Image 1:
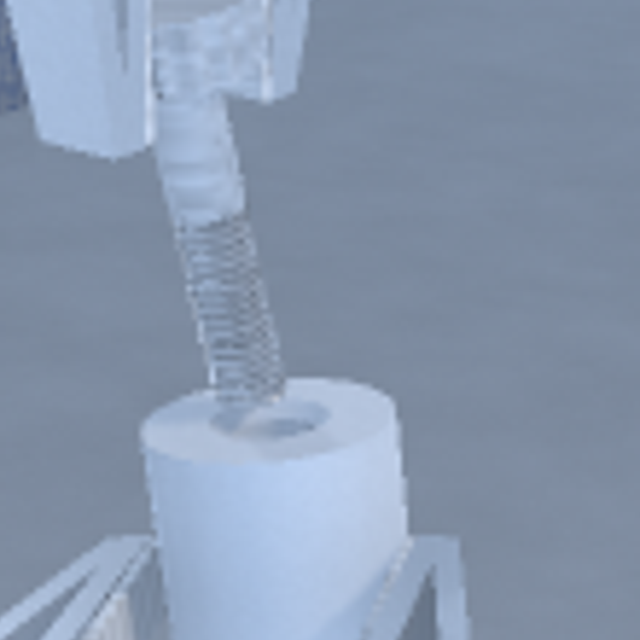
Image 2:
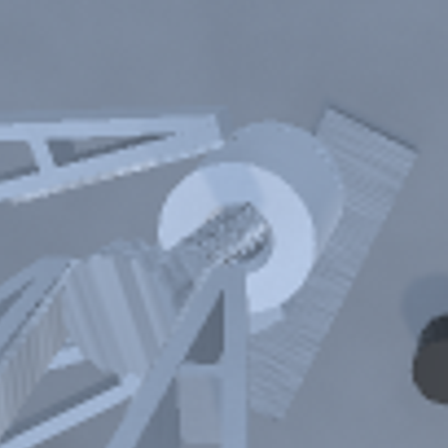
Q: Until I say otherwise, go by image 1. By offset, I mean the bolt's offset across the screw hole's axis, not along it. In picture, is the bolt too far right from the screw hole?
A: No
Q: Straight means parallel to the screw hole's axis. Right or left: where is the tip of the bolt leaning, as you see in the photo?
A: right
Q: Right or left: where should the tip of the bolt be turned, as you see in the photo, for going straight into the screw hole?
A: left
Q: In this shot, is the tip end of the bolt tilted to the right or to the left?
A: It's tilted to the right.
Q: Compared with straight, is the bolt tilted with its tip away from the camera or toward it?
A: It's tilted with its tip away from the camera.
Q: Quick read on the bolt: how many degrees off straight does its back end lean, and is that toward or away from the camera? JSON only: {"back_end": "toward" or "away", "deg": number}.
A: {"back_end": "toward", "deg": 11}
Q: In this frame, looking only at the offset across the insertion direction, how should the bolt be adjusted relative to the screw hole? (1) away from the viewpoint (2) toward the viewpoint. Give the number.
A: 2
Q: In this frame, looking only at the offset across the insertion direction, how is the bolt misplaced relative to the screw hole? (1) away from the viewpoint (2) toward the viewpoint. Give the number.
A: 1
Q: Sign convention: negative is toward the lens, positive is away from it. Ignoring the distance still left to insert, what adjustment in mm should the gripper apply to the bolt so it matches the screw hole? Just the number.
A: -2.8
